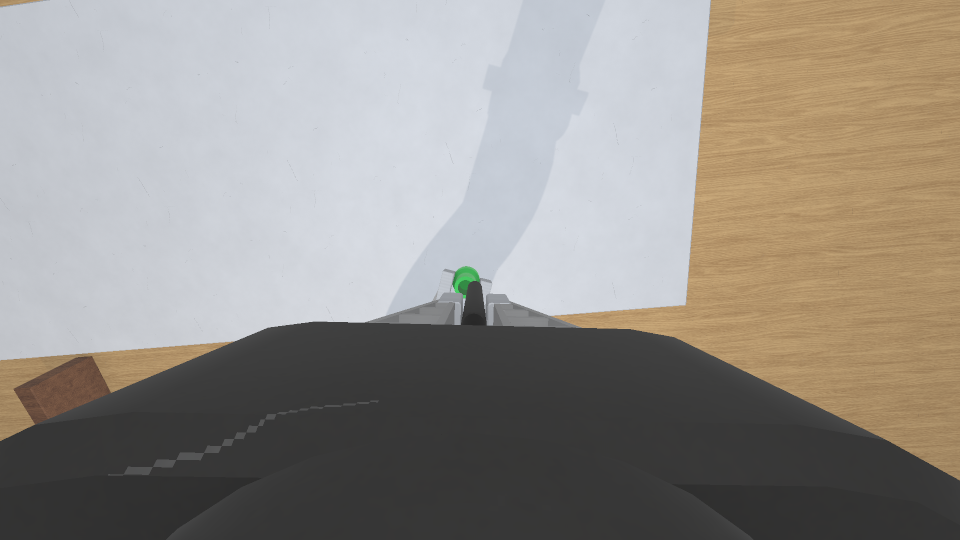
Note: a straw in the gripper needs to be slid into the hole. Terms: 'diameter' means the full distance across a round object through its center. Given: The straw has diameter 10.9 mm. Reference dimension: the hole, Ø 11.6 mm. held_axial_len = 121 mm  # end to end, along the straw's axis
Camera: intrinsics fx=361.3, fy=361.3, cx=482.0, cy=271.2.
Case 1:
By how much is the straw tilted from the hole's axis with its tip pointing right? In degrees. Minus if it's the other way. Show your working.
Tip at (474, 287)
50 mm back along its center line: (474, 298)
If it were straight, that would be at (475, 298)
The difference has a component of 1.1 px left
At about 1.61 px/mm, that's 1.1 / 1.61 = 0.7 mm
Its rear end leans asin(0.7 / 50) = 1° that way, so its tip points right
So: +1
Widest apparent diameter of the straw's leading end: 14 px
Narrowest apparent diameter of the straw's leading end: 14 px
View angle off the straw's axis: 7 degrees
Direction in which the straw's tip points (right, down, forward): [-0.02, -0.08, 1.00]
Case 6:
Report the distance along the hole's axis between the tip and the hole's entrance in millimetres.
Hard to tell from nearly end-on: roughly 0 to 16 mm. A side view would help.
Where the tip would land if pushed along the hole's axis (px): (474, 287)
